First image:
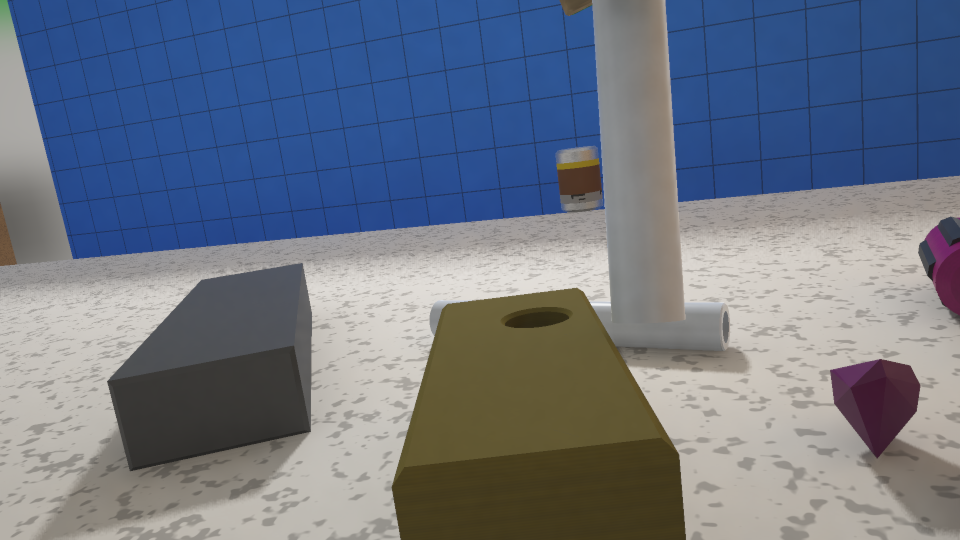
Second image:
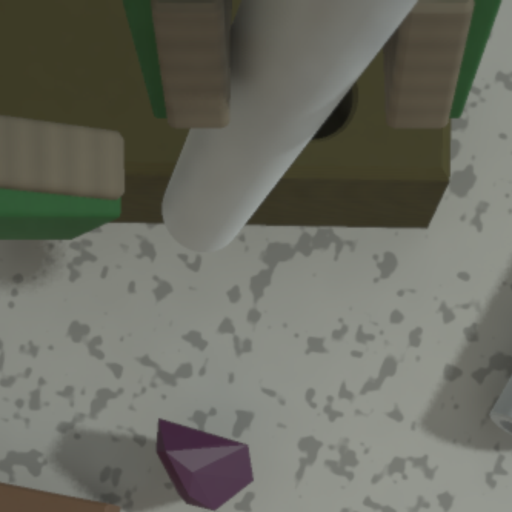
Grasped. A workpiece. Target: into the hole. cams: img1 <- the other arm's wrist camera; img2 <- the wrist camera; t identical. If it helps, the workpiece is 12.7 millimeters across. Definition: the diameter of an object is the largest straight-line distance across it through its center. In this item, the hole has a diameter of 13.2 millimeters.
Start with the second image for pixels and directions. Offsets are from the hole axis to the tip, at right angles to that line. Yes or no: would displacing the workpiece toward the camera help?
No
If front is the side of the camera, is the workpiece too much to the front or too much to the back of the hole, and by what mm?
Too much to the front, 17.8 mm.
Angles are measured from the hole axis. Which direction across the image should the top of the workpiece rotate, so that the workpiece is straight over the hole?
Left
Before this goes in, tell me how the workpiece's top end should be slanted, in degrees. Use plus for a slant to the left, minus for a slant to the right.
+12°
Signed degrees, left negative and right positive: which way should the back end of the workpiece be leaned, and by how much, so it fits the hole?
-12°
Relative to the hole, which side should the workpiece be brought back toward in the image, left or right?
Right
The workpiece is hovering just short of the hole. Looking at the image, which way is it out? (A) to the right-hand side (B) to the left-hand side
B
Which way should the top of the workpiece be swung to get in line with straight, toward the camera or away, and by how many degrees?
Away from the camera, 5°
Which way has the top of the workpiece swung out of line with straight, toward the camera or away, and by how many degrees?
Toward the camera, 5°
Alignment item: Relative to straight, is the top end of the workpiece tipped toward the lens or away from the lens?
The top end is tipped 5° toward the lens.
